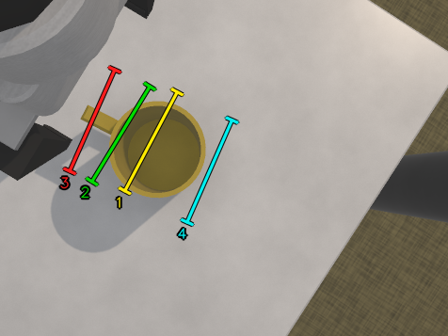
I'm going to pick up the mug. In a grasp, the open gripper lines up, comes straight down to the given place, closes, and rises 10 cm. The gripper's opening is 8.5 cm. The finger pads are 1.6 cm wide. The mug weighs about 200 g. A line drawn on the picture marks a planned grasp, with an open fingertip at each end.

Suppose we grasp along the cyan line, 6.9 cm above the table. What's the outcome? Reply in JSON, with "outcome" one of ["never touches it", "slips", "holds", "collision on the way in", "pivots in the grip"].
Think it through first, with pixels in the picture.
Open fingertips: (187, 222) and (232, 120)
Way in: clear.
The fingers overlap it by 2.7 cm from their tips.
They meet a corner or a slope.
That's too steep for friction to hold.
Answer: {"outcome": "slips"}
